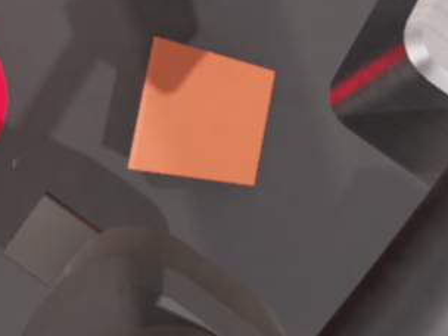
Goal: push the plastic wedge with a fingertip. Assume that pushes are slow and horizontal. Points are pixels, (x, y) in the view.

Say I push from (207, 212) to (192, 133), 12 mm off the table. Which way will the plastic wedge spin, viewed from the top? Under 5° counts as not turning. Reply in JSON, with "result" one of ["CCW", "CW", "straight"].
{"result": "straight"}
